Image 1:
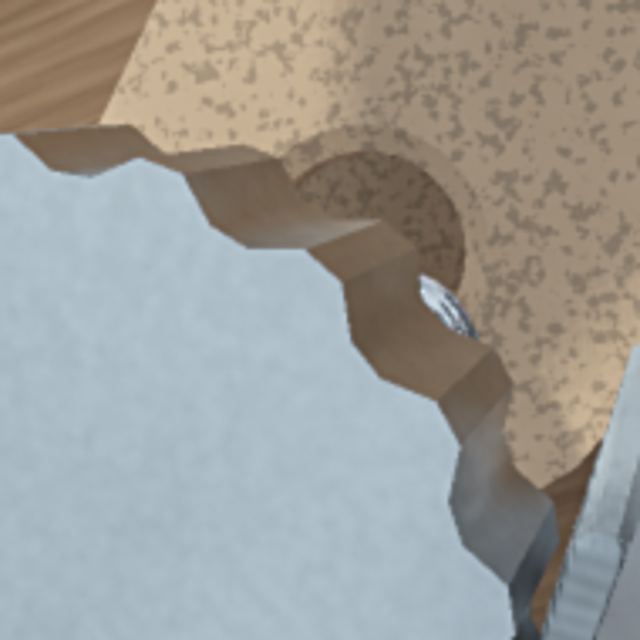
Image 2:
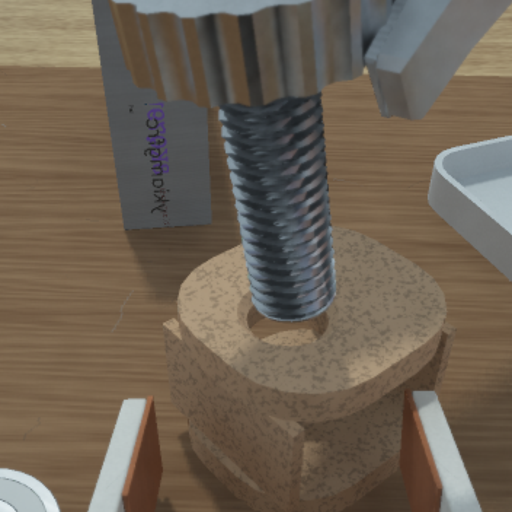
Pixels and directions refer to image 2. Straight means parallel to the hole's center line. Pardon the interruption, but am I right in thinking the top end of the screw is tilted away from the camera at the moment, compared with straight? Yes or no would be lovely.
No
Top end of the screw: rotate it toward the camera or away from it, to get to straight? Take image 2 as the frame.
Away
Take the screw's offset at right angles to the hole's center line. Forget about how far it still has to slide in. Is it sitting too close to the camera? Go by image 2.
Yes
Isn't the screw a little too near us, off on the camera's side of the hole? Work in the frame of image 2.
Yes
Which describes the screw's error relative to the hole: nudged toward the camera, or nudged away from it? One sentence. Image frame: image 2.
It's nudged toward the camera.
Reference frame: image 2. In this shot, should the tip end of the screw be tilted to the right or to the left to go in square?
It should be tilted to the left.
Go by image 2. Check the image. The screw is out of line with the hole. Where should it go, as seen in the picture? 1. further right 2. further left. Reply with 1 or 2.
2
